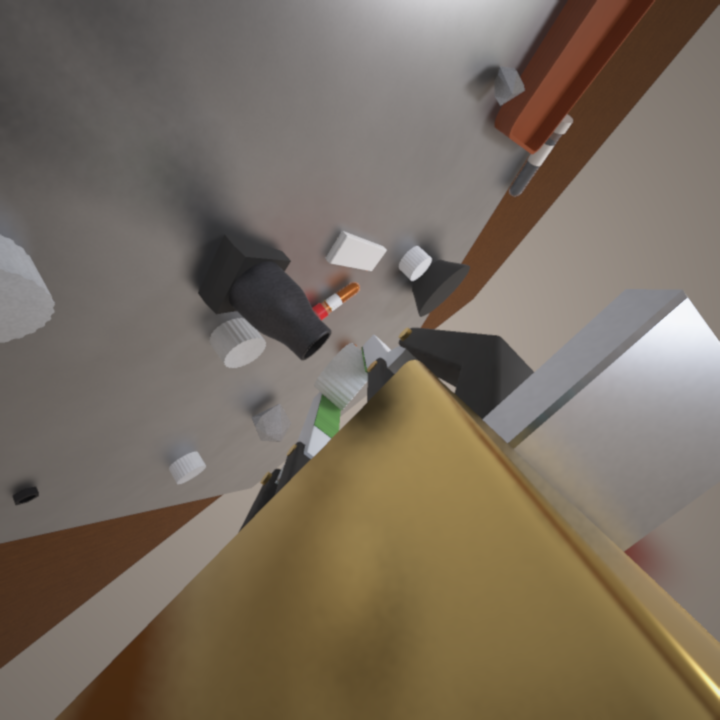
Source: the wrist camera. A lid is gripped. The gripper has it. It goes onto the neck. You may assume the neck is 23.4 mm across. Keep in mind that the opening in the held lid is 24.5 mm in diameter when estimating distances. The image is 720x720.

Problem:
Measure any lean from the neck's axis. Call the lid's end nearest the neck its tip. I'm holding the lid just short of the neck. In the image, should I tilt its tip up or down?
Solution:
Up

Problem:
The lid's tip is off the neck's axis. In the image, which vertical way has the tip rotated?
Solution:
Down

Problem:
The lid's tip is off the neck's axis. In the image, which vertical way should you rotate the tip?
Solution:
Up
